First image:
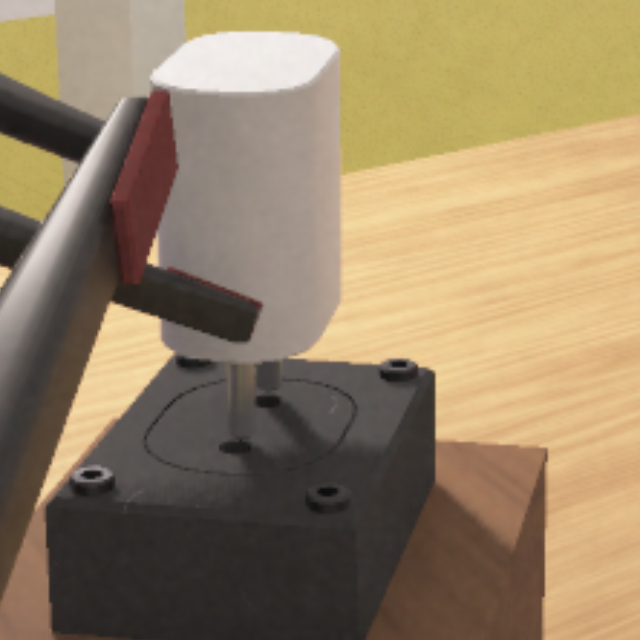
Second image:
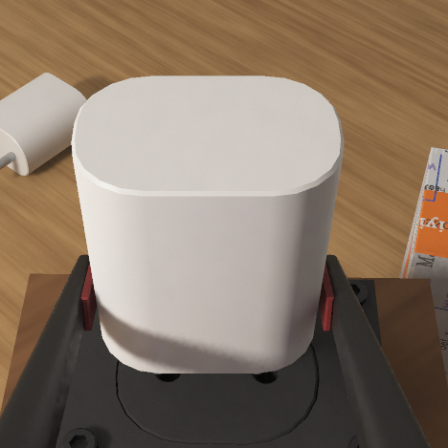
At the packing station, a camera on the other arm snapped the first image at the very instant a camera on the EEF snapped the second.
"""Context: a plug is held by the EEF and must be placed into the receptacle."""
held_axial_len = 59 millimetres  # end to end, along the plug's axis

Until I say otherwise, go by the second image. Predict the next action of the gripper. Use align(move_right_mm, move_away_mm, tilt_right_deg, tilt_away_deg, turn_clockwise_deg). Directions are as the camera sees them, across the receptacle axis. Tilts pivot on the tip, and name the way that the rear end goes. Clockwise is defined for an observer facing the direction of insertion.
align(1.8, -0.2, -1, 0, 2)

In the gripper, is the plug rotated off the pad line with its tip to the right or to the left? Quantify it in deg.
0°
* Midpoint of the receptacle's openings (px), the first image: [252, 423]
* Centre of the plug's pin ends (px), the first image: [256, 410]
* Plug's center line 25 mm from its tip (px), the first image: [252, 267]
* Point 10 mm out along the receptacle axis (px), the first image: [251, 366]
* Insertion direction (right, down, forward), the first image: [-0.03, 0.96, 0.29]
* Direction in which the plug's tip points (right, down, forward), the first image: [-0.03, 0.95, 0.31]
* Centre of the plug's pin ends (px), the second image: [207, 366]
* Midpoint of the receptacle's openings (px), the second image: [217, 371]
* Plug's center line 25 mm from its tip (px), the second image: [207, 285]
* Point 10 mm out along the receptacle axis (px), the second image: [216, 341]
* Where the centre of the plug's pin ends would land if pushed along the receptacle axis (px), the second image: [207, 370]
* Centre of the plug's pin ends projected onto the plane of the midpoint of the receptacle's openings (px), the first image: [256, 419]

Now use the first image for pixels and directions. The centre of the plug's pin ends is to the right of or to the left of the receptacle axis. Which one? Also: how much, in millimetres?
1 mm right

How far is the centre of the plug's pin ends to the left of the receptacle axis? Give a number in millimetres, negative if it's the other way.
-1
